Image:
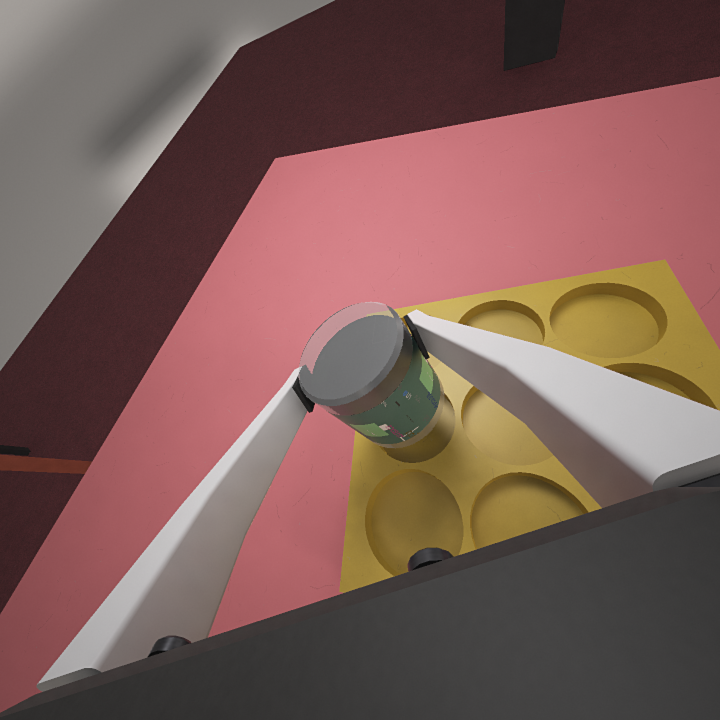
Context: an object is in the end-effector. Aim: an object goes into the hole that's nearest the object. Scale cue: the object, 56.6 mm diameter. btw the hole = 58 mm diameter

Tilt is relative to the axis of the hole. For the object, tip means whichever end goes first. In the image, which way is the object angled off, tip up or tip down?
Tip down
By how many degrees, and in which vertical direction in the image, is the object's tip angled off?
5° down
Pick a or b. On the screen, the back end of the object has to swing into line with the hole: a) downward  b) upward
a
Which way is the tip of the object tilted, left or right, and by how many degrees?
Right, 8 degrees
